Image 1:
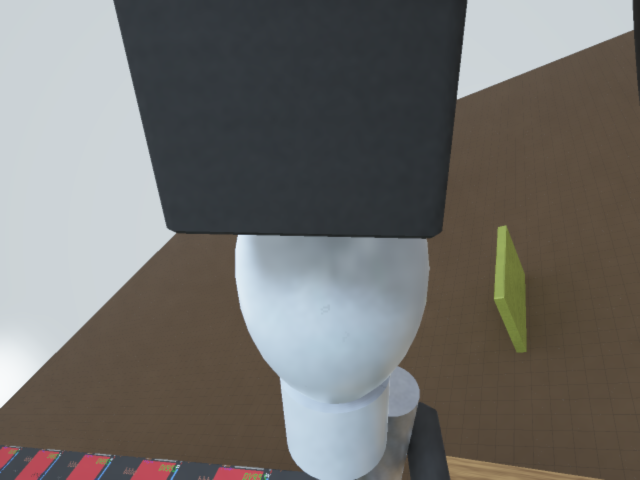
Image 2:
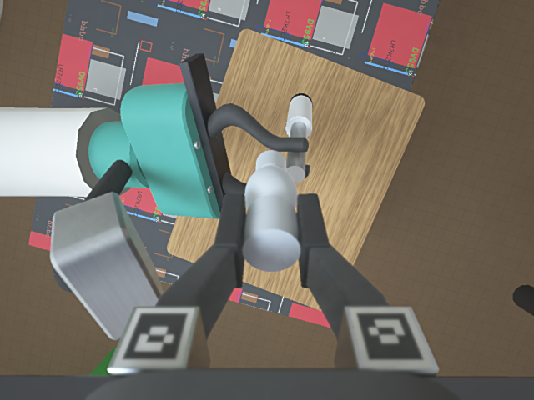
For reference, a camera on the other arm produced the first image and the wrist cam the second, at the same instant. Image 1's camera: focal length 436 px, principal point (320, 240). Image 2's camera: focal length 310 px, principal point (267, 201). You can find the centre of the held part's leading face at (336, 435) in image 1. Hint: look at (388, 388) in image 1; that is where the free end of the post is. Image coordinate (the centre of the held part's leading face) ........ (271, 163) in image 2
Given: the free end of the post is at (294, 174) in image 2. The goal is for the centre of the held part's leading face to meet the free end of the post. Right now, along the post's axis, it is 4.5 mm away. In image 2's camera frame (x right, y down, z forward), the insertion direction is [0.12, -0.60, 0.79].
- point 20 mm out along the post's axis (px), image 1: (399, 317)
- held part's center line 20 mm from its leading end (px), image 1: (334, 346)
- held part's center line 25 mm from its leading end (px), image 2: (271, 186)
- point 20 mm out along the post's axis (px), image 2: (292, 194)
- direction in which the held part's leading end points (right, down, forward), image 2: [0.01, -0.56, 0.83]
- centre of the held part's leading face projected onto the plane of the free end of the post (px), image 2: (271, 159)
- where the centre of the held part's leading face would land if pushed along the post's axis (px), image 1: (336, 449)

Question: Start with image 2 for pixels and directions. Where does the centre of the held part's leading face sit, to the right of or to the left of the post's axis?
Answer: left

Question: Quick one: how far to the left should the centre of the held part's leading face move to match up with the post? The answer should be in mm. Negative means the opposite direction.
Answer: -14.5

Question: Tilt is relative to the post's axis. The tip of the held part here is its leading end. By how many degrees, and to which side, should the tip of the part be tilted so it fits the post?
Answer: 6° to the right

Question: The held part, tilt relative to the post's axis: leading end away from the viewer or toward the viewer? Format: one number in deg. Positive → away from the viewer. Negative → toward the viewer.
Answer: +4

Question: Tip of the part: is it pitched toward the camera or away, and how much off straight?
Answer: Away, 4°

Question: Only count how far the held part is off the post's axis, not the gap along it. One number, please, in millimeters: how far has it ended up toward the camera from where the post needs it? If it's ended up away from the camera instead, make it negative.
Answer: +7.8 mm
